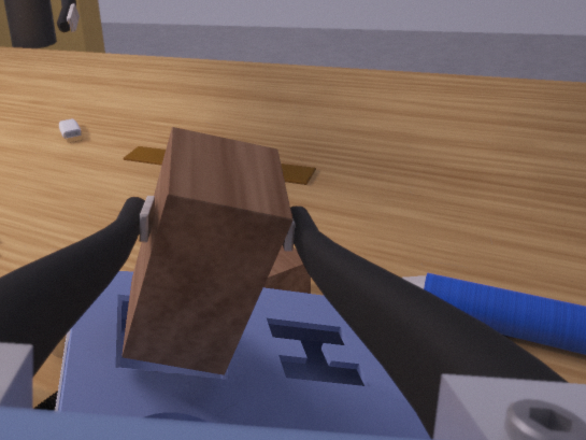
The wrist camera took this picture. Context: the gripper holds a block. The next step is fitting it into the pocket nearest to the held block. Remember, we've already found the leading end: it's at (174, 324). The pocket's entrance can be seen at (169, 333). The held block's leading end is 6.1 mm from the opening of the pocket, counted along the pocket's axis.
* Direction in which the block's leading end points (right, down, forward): [-0.22, 0.82, 0.53]
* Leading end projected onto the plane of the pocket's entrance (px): (170, 342)
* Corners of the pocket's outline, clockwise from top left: (122, 297), (210, 308), (223, 375), (121, 364)
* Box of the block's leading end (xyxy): [121, 279, 224, 375]

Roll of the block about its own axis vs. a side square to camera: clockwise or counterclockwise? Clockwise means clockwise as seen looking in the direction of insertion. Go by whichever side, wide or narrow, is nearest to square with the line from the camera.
Counterclockwise

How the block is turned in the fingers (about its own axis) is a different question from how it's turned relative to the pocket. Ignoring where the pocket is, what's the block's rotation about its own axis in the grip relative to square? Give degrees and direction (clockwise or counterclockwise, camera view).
2° counterclockwise

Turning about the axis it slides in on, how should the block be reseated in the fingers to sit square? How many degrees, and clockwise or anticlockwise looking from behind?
2 degrees clockwise

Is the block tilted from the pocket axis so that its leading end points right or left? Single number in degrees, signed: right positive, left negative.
-3

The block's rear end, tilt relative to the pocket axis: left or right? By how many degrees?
Right, 3 degrees
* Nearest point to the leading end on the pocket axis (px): (173, 316)

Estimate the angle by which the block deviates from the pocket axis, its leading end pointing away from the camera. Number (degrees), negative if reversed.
11

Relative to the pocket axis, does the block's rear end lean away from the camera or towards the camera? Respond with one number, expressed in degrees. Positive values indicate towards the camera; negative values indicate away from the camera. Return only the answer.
11

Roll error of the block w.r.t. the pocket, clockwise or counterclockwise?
Clockwise

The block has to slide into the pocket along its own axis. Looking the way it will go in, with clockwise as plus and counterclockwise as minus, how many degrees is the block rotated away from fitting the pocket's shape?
+4°

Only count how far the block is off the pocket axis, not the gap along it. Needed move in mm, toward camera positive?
-3 mm

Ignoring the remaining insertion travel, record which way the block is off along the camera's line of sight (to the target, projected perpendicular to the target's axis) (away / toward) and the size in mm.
Toward, 3 mm
